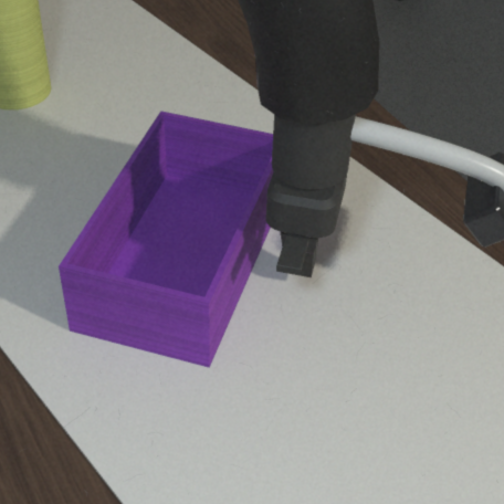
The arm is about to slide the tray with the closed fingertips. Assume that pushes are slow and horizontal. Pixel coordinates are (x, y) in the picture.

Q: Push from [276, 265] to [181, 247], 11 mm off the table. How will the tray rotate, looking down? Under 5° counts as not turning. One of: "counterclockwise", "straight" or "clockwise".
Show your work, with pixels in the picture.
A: In the picture, it goes mostly left.
The center of mass is at [183, 237]. Projected to the push's height, it's at [183, 248].
The push's line passes through the center of mass.
Pushing left, through the center of mass, slides it with almost no turn.
Answer: straight
